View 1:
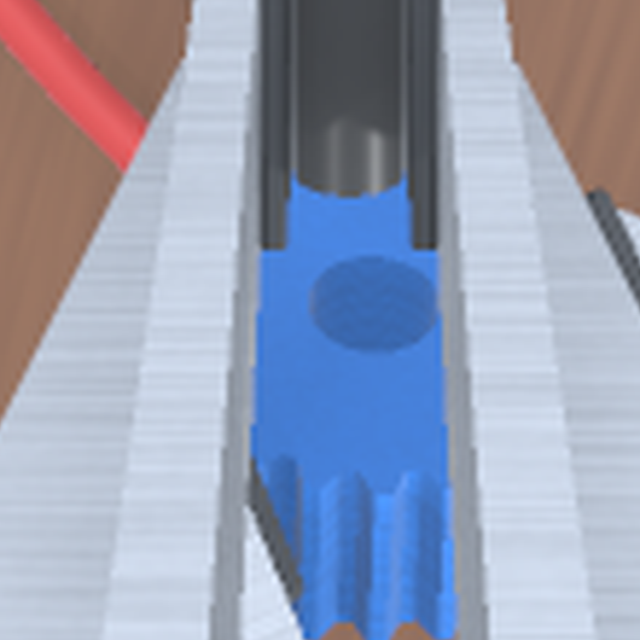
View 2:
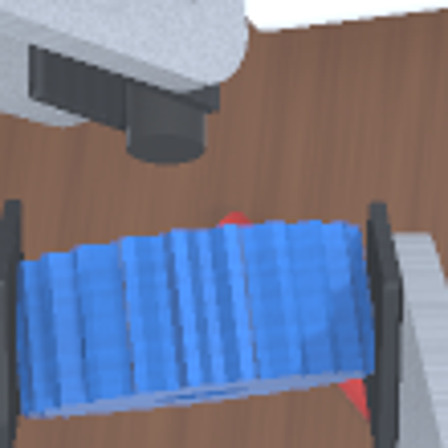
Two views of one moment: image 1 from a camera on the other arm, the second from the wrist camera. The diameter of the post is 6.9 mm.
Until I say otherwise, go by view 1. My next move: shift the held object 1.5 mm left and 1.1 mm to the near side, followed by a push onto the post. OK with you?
Not yet. Swing the held object's back end 14° to the near side, pivoting on its leading end. Then make that move, and slide it straight on.
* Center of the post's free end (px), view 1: (349, 170)
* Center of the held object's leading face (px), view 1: (373, 303)
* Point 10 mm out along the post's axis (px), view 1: (349, 325)
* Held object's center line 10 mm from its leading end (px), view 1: (368, 428)
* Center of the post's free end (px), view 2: (166, 150)
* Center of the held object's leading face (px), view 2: (186, 251)
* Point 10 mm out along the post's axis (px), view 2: (164, 261)
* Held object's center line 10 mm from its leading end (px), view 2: (200, 374)
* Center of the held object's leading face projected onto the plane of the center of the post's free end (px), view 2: (187, 150)
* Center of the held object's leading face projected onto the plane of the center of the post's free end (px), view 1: (373, 162)
